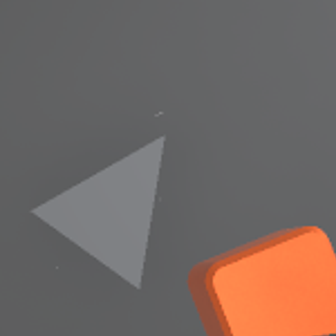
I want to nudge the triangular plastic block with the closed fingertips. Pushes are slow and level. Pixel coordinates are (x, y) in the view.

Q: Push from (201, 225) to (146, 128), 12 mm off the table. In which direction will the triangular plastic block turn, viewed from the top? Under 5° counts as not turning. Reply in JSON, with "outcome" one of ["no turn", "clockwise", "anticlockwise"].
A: {"outcome": "anticlockwise"}
